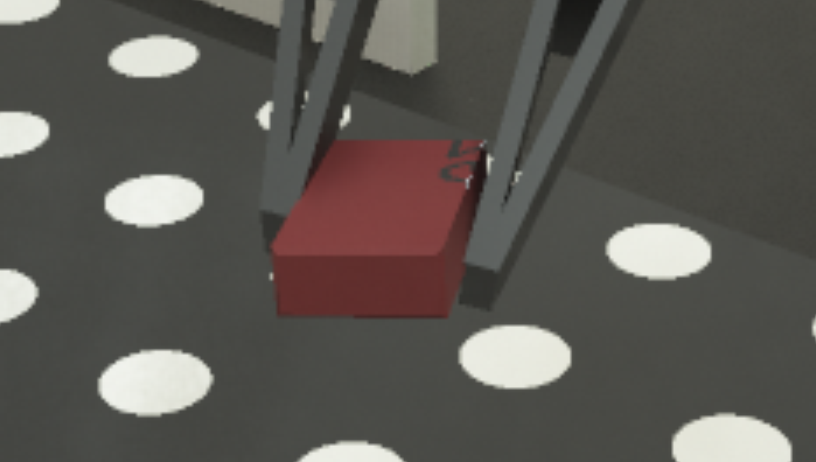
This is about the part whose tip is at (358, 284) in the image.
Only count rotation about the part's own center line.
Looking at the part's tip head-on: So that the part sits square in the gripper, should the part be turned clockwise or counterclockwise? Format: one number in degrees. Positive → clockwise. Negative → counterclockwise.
16
